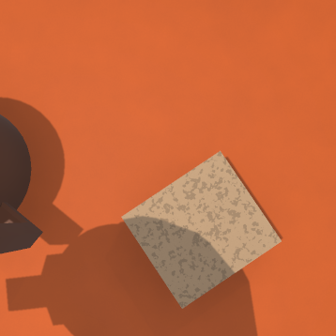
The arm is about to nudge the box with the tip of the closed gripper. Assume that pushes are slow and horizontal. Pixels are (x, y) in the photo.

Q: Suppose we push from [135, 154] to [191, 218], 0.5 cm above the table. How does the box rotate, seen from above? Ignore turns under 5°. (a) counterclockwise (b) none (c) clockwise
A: b
